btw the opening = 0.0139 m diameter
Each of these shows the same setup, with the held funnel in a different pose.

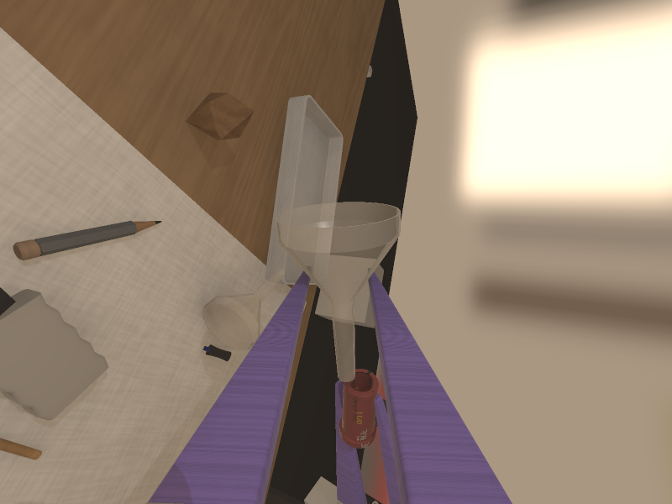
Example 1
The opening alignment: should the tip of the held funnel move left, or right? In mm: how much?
8.4 mm right
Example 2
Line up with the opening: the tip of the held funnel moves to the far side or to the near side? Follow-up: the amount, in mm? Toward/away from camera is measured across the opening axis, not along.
2.1 mm to the near side
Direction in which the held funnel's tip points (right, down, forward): [0.06, 0.95, 0.31]

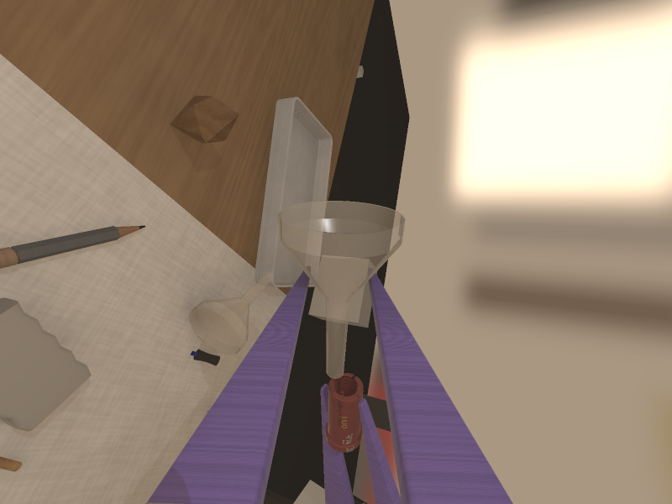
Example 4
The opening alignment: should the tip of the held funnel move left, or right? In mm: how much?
6.5 mm right
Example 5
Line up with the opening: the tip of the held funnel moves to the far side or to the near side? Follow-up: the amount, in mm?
6.8 mm to the near side
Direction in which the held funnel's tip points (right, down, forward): [-0.03, 0.93, 0.36]

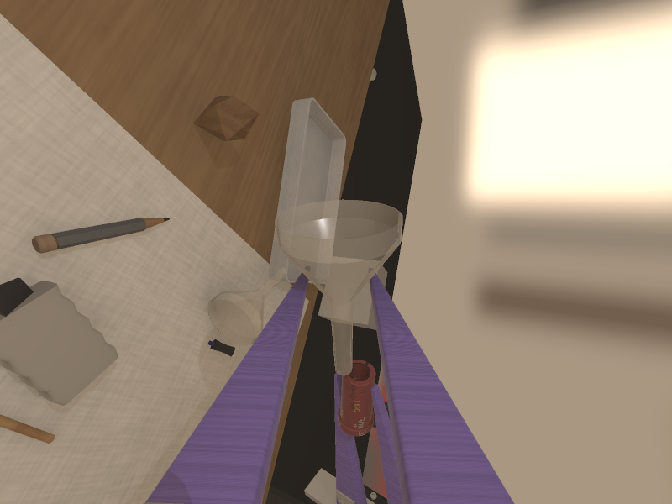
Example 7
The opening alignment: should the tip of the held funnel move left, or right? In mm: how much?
9.0 mm right
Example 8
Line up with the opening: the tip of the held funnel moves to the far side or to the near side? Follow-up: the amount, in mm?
0.6 mm to the near side
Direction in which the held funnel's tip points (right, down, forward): [0.04, 0.92, 0.40]

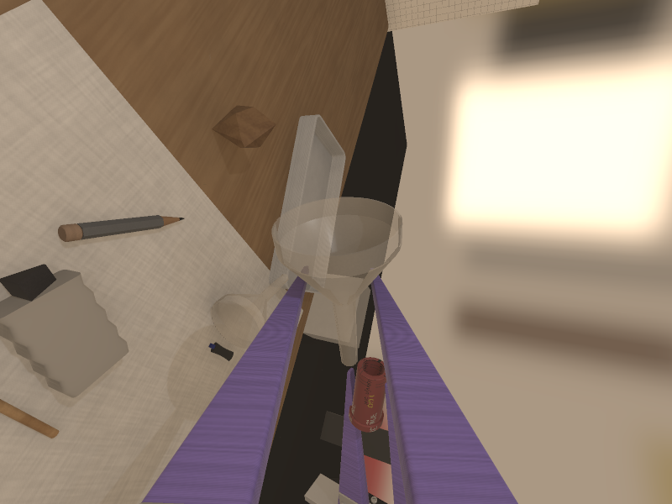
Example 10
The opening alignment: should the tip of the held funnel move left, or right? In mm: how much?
15.0 mm right
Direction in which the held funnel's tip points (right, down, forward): [0.09, 0.85, 0.51]
